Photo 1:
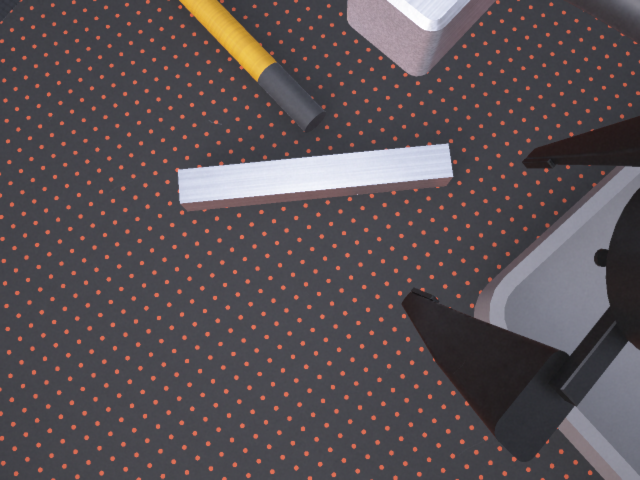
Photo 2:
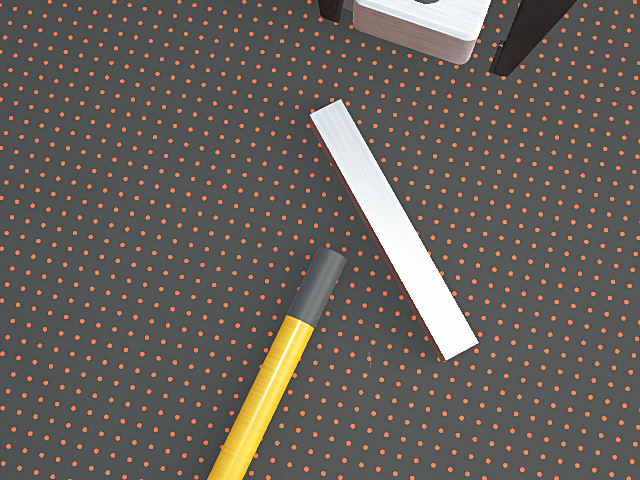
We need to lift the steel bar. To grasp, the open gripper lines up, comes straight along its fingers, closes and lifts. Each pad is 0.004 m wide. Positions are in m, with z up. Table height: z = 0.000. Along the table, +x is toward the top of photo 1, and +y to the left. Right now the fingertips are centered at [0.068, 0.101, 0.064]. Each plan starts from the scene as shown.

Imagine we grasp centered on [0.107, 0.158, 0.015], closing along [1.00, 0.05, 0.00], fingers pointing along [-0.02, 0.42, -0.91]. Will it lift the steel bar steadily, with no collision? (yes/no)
yes

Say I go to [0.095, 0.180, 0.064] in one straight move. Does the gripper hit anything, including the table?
No.

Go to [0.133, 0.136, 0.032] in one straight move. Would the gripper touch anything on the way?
No.

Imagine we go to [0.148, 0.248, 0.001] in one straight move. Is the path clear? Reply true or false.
false
